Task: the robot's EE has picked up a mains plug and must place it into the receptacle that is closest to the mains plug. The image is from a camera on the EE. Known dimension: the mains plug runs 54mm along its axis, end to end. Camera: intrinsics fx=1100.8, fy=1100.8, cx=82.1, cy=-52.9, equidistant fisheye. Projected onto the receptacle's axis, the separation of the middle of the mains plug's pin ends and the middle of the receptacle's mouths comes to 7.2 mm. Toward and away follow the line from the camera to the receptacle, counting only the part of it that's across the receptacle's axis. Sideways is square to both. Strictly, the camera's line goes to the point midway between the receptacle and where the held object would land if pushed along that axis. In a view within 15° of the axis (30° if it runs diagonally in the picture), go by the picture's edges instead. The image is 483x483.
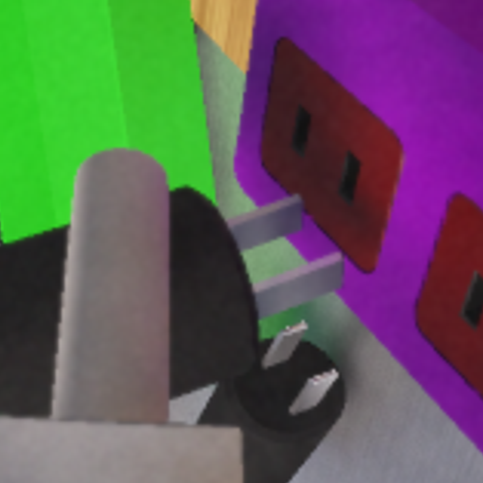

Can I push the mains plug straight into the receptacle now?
Not yet. Swing the mains plug's tail end 12 degrees closer to the camera, pivoting on its tip. Move the mains plug 11.8 mm up in the image and 3.6 mm farther from the camera. Then slide it straight in.
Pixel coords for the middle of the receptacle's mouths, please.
(324, 154)
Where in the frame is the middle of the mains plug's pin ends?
(322, 239)
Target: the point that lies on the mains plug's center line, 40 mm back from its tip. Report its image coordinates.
(56, 333)
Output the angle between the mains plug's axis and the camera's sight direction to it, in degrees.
71 degrees
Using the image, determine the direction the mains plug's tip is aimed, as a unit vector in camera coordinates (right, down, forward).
[0.94, -0.26, 0.21]
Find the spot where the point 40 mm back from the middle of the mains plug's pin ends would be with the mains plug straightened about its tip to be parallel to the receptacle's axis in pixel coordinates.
(66, 323)
